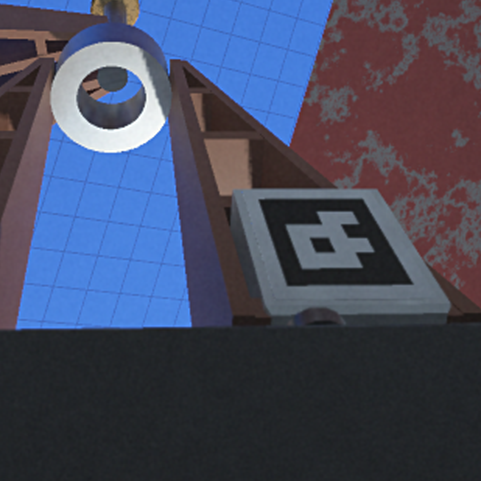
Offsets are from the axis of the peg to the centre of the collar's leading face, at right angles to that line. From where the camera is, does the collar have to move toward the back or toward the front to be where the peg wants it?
back
